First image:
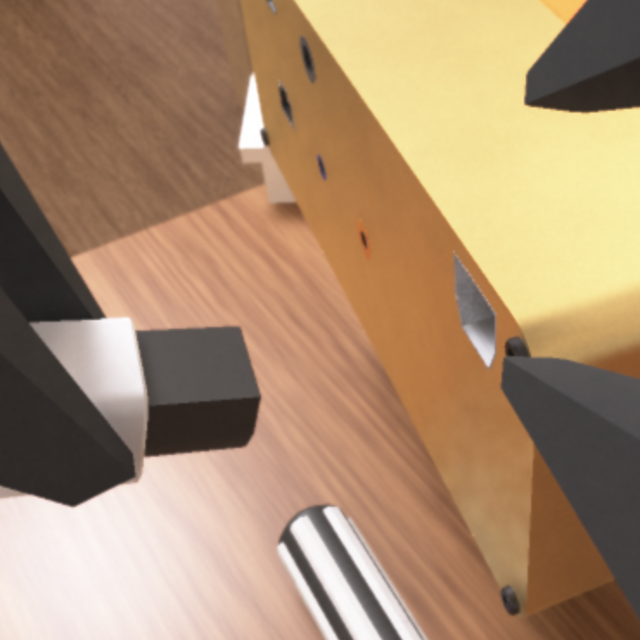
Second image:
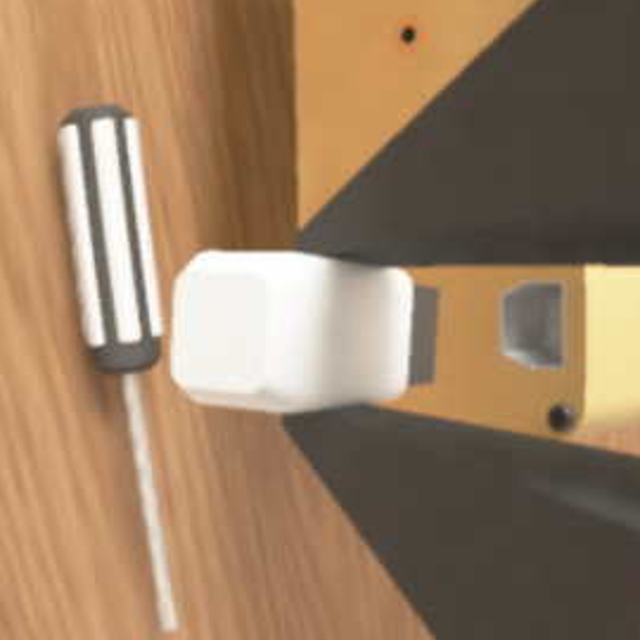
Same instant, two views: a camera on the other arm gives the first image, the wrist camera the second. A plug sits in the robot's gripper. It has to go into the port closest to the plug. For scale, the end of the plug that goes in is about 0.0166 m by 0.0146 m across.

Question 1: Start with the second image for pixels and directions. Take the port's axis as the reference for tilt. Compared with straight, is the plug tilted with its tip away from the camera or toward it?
It's tilted with its tip away from the camera.
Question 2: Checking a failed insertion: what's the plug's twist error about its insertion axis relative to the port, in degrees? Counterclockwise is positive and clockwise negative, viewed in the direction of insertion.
-2.8°
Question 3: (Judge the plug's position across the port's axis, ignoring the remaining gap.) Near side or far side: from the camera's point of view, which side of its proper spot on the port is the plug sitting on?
Far side
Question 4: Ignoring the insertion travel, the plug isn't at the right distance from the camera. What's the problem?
It's too far from the camera.
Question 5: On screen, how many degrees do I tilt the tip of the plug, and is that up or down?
1.7°, up
